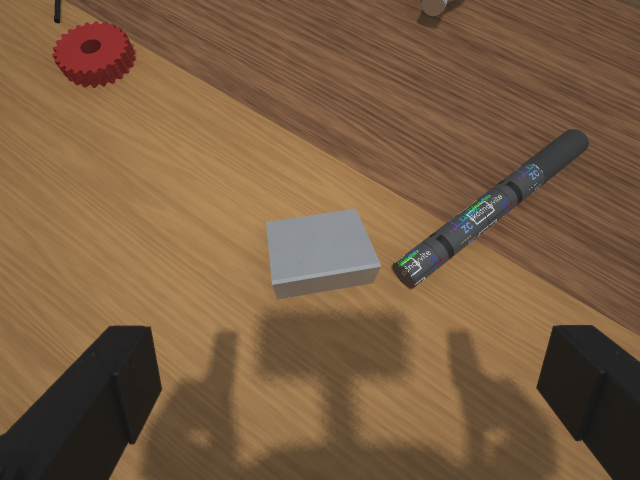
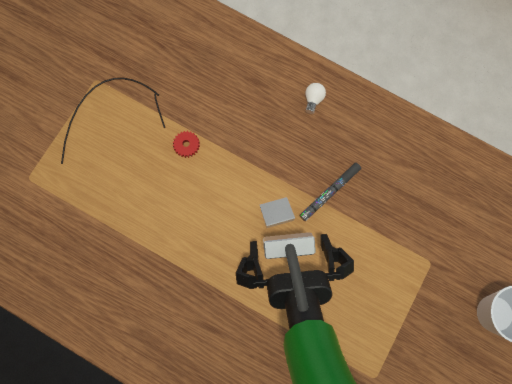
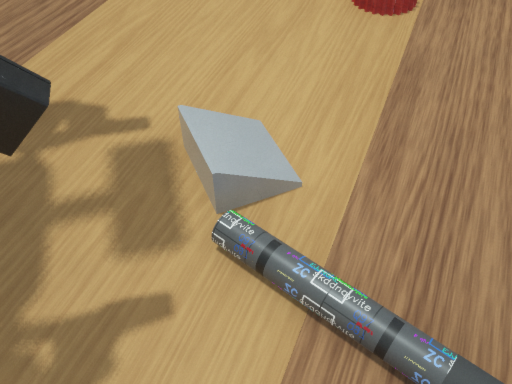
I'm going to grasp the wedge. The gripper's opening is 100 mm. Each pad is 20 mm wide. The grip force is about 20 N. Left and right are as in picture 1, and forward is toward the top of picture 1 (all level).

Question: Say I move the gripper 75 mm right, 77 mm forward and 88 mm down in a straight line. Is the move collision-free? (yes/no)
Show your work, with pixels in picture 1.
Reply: Path of the gripper's tip: [352, 358] to [467, 231]
Height above the table: 90 mm to 2 mm
After 91 mm, a finger hits the wedge at [326, 275].
Answer: no
